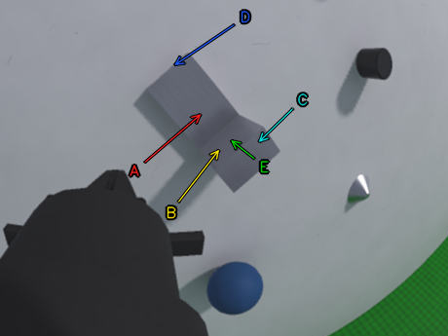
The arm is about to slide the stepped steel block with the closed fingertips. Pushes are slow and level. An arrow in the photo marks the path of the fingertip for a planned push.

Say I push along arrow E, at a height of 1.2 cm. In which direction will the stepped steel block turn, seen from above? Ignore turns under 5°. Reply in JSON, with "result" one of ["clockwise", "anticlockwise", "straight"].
{"result": "straight"}
